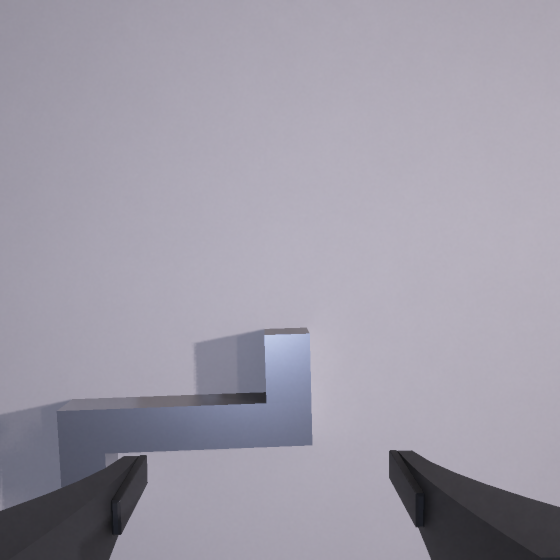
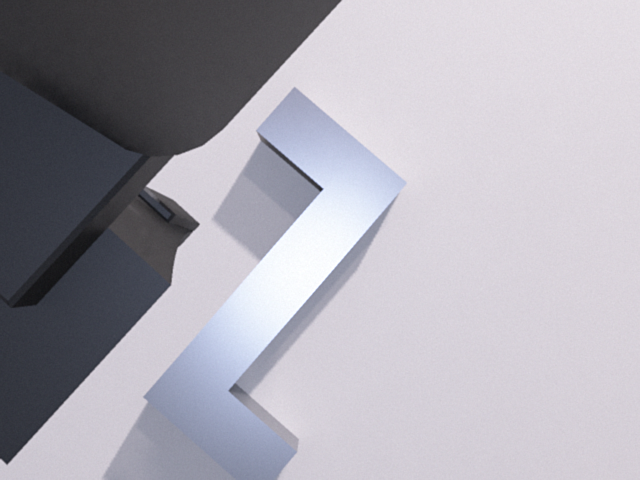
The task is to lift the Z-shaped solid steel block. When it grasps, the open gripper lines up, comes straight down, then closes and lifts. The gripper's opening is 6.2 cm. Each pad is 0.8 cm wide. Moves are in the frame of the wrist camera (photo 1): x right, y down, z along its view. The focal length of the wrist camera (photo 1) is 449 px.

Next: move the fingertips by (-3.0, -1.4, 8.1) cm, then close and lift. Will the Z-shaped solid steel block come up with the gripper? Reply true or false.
false

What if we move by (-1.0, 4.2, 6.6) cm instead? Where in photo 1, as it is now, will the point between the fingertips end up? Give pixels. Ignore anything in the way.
(248, 501)

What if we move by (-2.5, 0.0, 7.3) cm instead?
(214, 394)

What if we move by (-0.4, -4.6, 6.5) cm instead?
(264, 284)

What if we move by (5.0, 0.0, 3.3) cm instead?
(421, 425)
